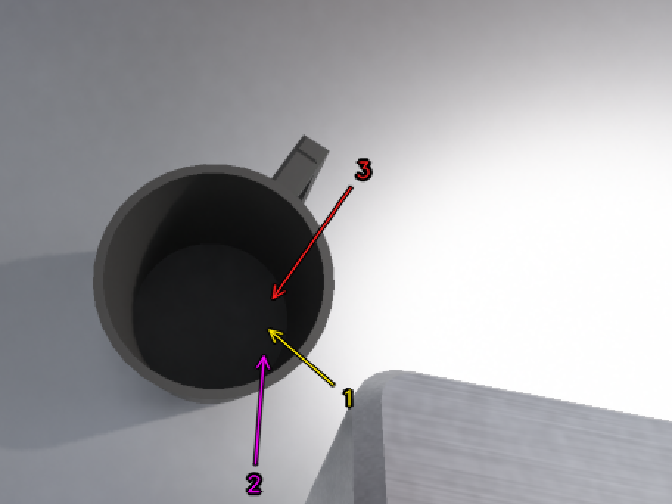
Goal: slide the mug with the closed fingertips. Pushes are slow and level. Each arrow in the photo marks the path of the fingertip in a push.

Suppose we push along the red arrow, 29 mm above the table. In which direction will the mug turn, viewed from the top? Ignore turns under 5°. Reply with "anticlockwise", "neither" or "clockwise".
clockwise
